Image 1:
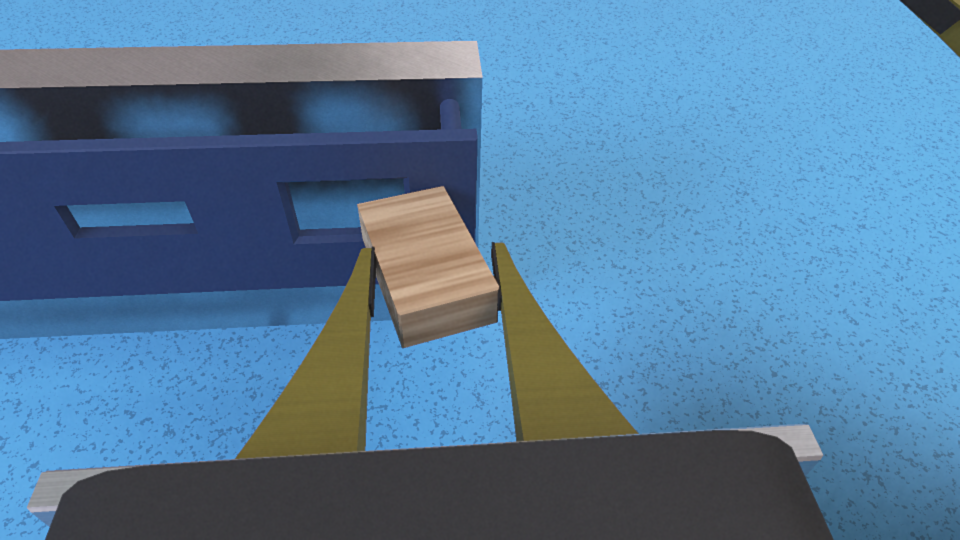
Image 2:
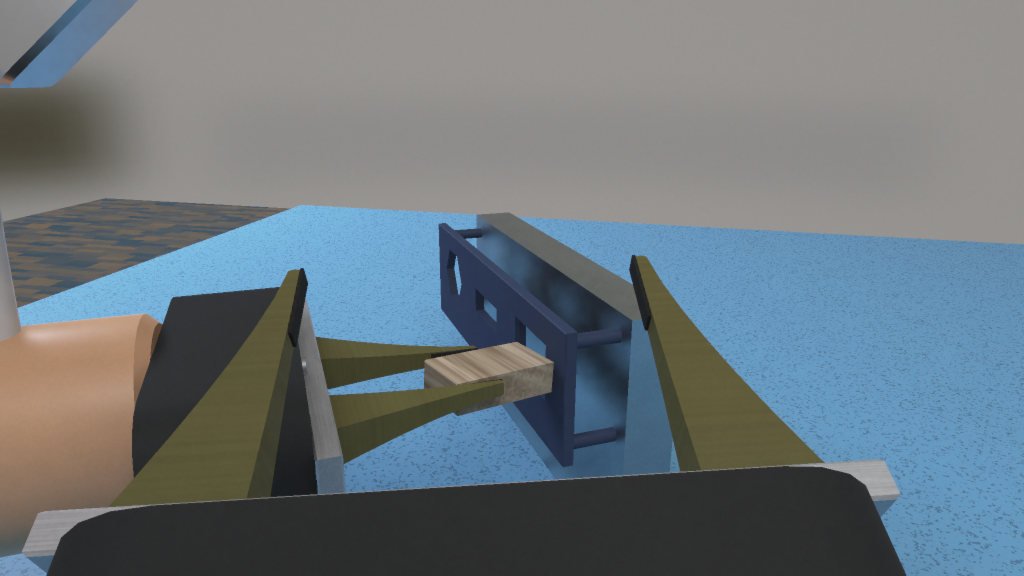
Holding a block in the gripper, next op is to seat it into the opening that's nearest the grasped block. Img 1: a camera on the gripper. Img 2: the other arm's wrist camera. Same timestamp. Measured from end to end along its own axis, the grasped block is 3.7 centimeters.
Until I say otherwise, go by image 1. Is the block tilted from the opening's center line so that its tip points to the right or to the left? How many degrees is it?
Left, 15 degrees

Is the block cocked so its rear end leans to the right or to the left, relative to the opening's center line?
Right

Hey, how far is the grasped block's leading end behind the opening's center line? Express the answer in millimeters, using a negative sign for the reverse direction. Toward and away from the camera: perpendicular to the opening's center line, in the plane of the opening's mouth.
-4.2

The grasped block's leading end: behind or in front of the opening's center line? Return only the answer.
In front

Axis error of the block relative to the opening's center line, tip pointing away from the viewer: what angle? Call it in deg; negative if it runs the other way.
6

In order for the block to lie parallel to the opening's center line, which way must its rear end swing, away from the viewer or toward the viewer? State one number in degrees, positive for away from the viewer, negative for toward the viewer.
6

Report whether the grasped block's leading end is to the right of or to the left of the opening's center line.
Right

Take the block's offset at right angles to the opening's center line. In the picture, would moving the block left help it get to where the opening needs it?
Yes

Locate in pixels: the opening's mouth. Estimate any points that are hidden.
(348, 212)

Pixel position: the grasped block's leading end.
(402, 211)

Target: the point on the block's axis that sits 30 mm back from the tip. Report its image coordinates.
(439, 294)

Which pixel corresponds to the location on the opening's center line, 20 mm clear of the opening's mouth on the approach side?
(343, 271)

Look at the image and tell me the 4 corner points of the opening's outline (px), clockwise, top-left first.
(283, 186), (403, 182), (407, 235), (298, 240)

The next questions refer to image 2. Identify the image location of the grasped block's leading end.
(534, 365)

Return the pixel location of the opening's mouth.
(529, 356)

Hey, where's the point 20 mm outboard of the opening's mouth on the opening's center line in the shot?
(476, 363)

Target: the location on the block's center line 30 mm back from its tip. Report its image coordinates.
(459, 382)

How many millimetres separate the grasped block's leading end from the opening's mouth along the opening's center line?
3.2 mm

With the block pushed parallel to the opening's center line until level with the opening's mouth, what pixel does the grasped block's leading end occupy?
(543, 364)

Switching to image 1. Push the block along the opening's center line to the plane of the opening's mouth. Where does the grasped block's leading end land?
(402, 203)
